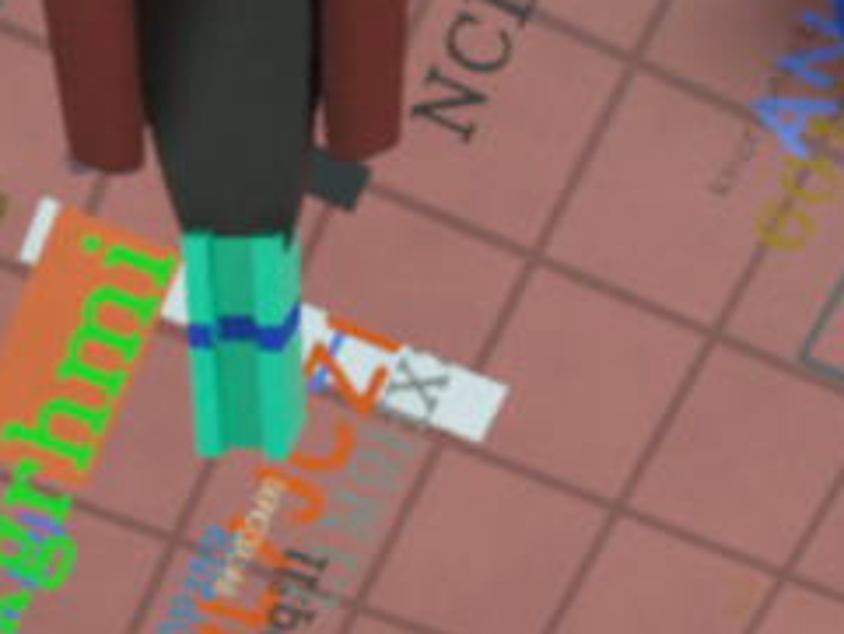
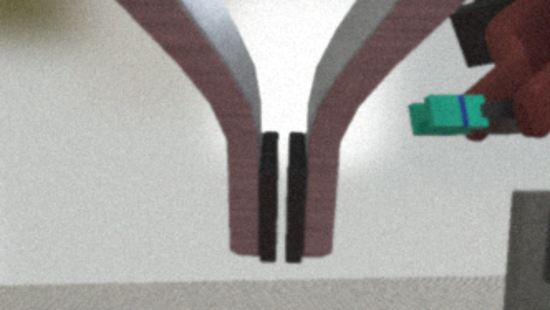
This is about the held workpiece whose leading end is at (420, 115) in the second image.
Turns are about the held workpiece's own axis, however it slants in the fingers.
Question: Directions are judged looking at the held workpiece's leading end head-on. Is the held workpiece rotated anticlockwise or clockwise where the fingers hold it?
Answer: anticlockwise
